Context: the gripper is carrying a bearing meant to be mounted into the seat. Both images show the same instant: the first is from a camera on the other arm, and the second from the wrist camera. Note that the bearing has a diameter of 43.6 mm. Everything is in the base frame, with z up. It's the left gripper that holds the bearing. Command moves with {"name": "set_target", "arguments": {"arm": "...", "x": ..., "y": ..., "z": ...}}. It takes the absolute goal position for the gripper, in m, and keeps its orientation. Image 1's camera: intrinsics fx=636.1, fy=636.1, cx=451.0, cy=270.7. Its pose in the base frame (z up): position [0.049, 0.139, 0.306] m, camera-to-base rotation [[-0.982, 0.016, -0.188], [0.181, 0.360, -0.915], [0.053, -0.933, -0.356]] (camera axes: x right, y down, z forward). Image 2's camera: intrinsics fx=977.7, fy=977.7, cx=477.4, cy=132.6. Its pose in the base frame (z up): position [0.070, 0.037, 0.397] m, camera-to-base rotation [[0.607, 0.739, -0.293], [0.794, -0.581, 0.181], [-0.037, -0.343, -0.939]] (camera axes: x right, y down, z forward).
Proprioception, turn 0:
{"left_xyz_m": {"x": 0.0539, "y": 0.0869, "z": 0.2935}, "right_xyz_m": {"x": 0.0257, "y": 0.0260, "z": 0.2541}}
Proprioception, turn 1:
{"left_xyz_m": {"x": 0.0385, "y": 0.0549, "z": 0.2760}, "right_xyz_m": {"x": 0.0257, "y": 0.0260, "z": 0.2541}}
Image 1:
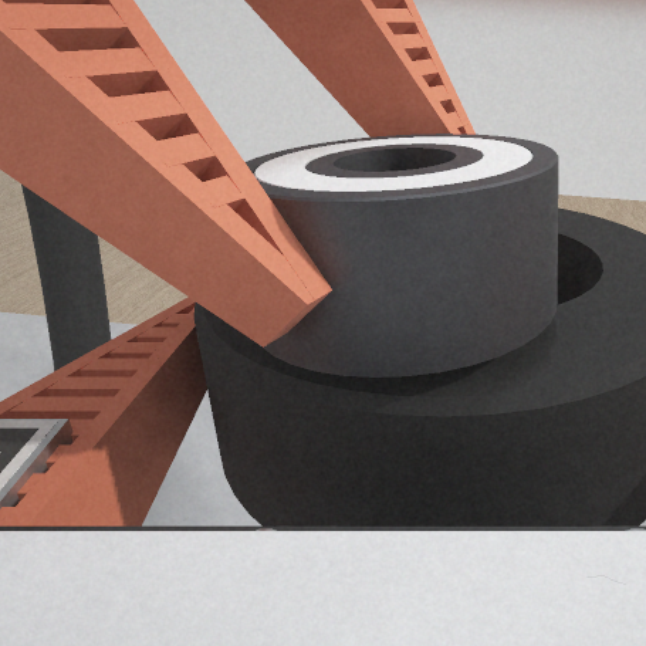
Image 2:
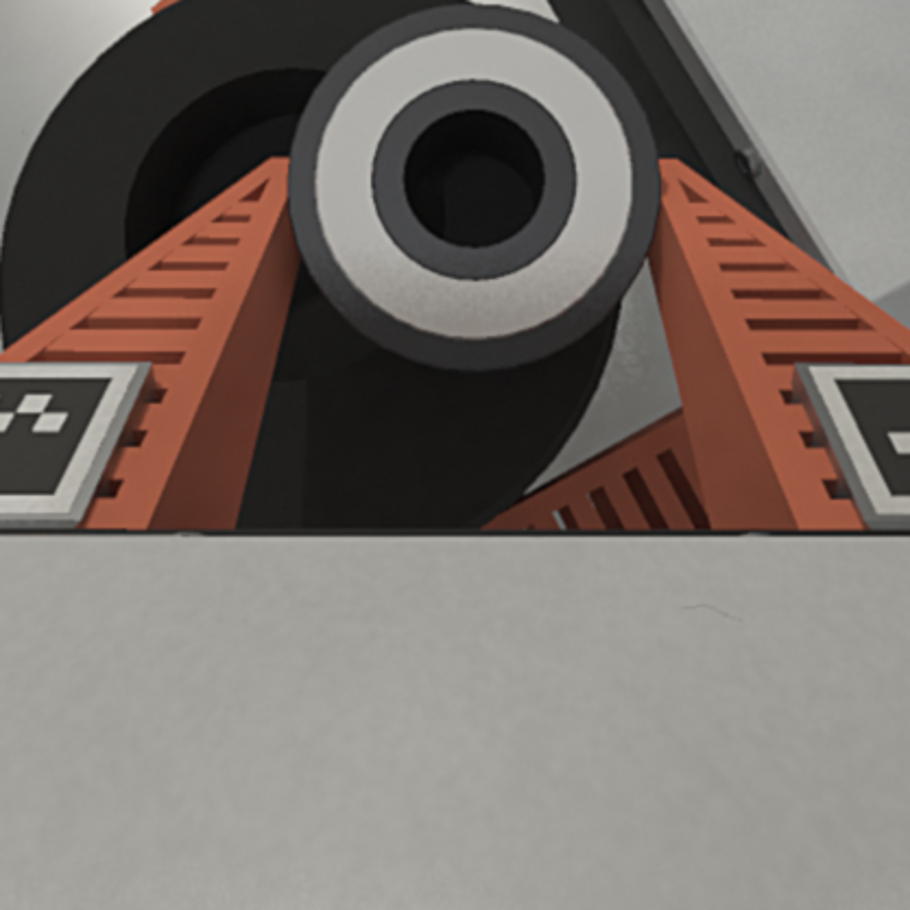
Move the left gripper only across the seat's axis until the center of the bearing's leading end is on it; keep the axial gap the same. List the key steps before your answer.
Now at {"x": 0.0385, "y": 0.0549, "z": 0.2760}
Move by {"x": -0.0154, "y": -0.0211, "z": 0.0015}
x: 0.0385 - 0.0154 = 0.0231
y: 0.0549 - 0.0211 = 0.0338
z: 0.2760 + 0.0015 = 0.2775
Final answer: {"name": "set_target", "arguments": {"arm": "left", "x": 0.0231, "y": 0.0338, "z": 0.2775}}
